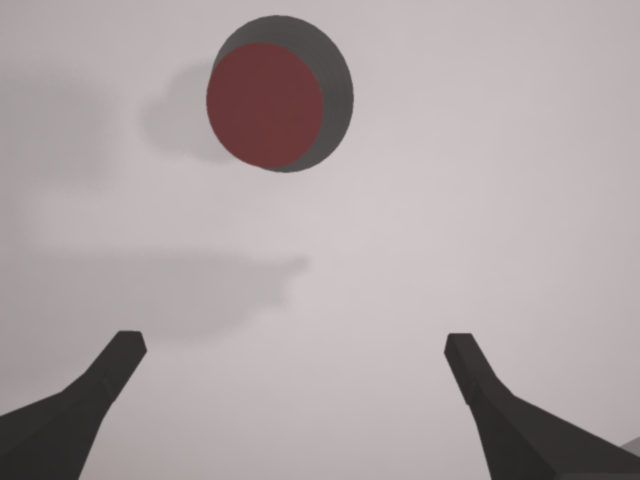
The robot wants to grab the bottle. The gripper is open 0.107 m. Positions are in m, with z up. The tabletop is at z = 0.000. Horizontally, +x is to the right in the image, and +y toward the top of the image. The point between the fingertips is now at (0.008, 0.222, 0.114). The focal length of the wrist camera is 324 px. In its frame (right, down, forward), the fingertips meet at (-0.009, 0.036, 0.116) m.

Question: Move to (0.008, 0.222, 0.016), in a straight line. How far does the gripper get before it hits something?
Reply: About 0.084 m
